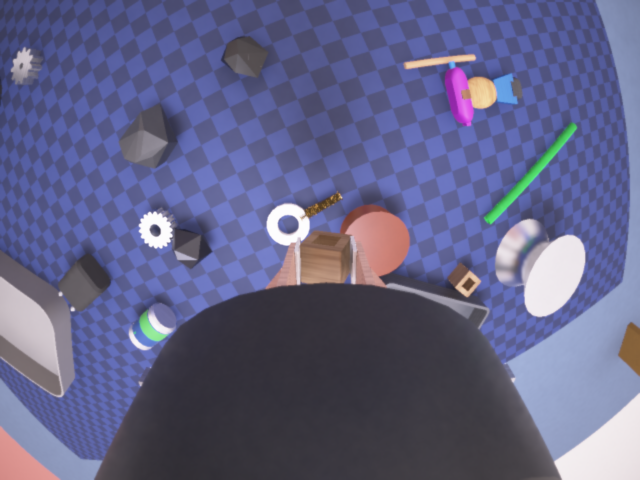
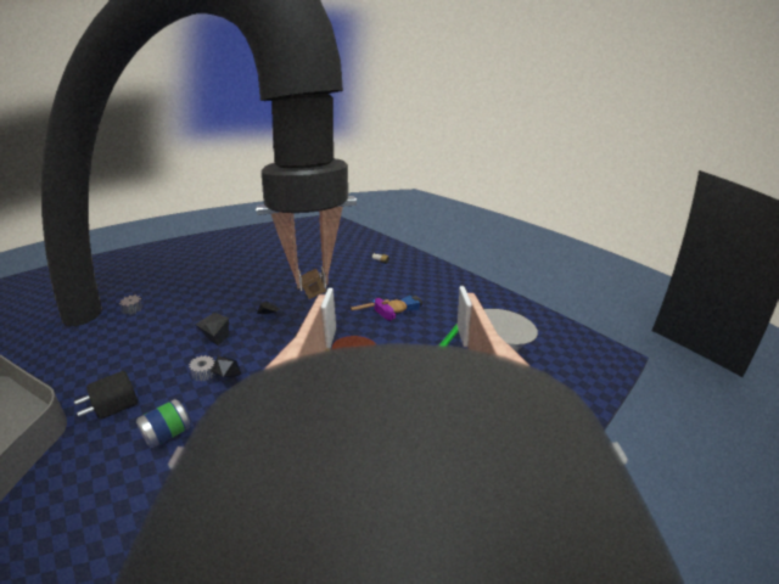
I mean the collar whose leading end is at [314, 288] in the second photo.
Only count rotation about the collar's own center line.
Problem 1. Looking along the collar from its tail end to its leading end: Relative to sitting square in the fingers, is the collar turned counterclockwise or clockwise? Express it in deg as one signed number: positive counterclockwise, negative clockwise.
-20
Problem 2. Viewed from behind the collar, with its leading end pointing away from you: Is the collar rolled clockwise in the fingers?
Yes
